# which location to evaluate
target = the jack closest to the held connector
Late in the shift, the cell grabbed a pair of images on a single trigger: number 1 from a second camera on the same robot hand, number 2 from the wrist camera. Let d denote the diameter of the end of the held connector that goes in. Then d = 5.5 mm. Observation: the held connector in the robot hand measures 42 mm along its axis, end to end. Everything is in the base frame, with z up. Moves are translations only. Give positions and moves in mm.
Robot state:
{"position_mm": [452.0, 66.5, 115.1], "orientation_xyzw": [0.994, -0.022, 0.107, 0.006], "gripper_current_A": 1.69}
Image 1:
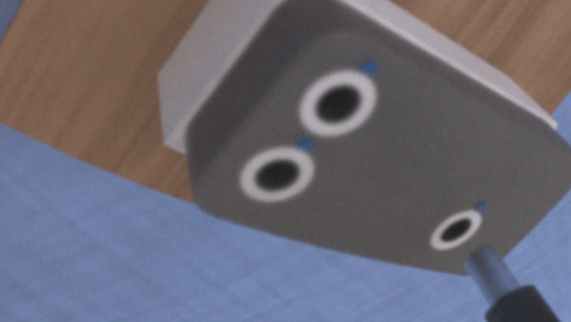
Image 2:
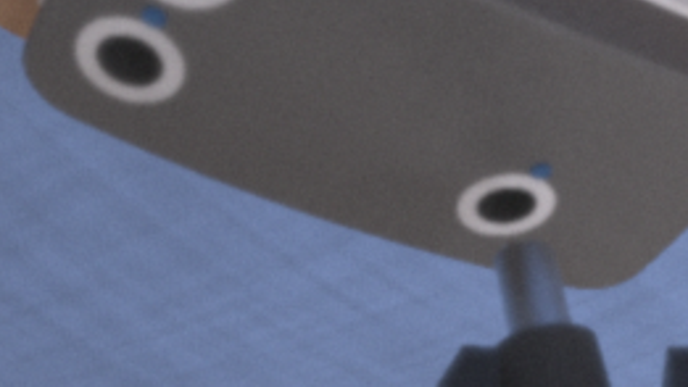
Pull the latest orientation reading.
[0.994, -0.022, 0.107, 0.006]

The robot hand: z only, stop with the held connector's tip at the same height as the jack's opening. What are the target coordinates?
[452.0, 66.5, 108.9]
